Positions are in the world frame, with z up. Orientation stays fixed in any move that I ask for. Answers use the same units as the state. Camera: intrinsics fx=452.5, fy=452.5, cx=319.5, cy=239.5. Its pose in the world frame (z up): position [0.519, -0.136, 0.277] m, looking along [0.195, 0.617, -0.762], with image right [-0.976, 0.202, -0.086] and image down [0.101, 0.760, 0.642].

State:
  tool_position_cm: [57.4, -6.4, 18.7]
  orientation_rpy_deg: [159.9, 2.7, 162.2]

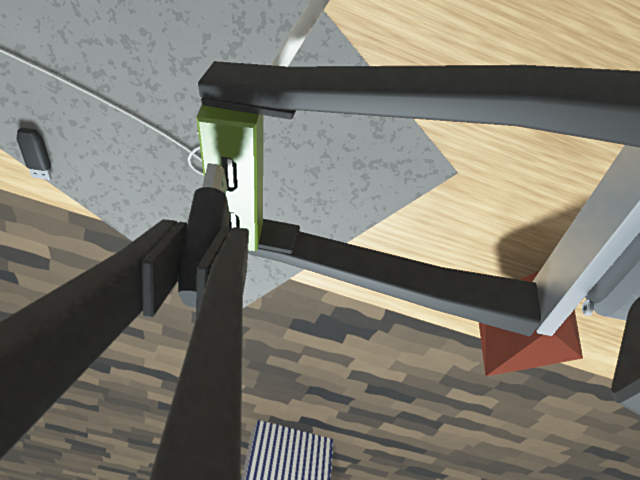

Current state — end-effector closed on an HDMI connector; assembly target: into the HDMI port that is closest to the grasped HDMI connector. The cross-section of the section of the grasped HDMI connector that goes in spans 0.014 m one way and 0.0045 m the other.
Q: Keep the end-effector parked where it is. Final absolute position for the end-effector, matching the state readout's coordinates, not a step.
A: [57.4, -6.4, 18.7]
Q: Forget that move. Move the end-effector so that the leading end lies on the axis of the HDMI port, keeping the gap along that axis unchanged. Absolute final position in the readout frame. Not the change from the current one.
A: [57.3, -5.9, 18.6]
